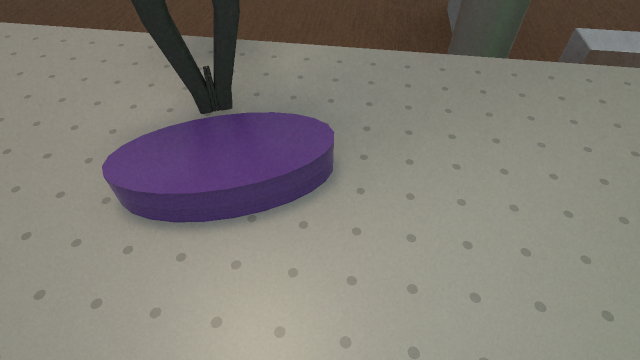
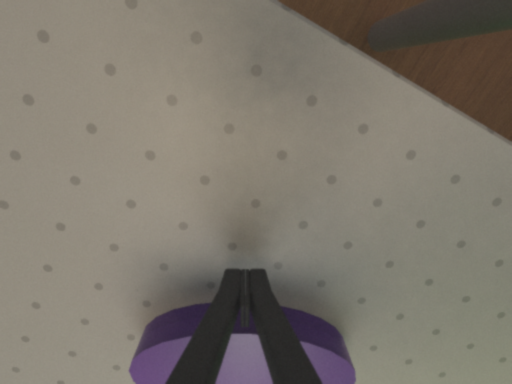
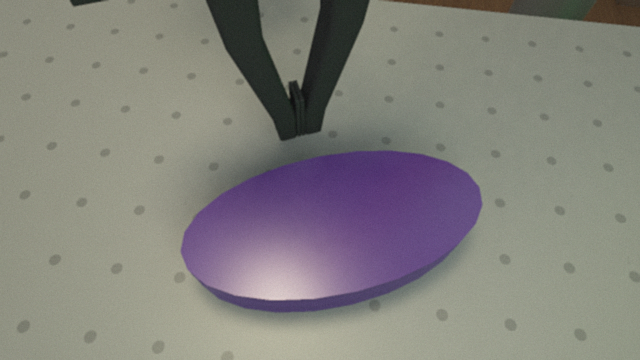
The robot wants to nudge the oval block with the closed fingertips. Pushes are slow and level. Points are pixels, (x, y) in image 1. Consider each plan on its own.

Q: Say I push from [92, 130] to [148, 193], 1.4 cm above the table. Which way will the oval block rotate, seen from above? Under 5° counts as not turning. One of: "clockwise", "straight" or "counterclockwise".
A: counterclockwise

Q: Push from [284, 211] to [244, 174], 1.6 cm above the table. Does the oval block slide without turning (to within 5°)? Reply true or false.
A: true

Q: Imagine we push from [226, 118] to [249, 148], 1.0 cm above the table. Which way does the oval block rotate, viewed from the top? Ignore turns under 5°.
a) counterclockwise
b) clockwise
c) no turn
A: b

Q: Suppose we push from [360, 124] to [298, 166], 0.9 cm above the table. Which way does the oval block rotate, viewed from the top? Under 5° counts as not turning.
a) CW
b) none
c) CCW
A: a

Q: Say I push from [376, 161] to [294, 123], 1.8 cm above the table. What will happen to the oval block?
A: It slides, and turns counterclockwise by about 25° (seen from above).

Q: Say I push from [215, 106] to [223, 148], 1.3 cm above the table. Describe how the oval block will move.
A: It slides along with almost no turn.

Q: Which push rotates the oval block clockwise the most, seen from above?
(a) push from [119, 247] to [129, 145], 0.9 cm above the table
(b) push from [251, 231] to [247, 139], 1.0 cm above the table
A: (a)

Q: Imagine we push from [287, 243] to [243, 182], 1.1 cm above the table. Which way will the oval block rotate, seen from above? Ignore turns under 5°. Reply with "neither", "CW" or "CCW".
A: neither

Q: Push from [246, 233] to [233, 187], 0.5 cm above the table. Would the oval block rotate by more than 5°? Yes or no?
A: No

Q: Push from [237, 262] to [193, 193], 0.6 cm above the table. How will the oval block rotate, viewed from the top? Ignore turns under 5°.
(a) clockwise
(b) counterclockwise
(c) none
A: a

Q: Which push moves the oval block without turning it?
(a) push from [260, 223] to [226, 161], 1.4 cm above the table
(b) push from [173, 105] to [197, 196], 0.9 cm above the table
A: (a)
